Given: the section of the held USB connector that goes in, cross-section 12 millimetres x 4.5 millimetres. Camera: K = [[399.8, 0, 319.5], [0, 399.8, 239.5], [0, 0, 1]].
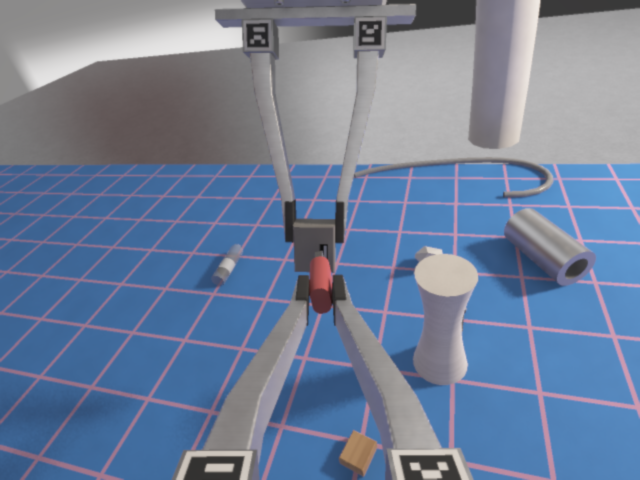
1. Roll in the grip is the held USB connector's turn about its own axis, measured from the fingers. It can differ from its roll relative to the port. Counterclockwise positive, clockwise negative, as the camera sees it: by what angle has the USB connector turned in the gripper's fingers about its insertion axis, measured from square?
12.0°

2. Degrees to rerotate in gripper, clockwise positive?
+12.0°

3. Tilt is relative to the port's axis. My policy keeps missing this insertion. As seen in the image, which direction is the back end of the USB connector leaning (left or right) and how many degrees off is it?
Right, 3.8 degrees

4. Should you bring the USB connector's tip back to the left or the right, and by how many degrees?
The right, 3.8°

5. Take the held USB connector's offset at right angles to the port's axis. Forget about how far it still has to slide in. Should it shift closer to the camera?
Yes

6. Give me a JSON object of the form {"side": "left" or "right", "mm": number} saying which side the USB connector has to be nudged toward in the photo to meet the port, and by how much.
{"side": "right", "mm": 1.0}

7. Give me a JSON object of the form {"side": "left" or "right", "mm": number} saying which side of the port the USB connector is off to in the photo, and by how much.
{"side": "left", "mm": 1.0}

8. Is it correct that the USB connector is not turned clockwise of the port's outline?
Yes

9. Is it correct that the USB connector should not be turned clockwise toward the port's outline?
No
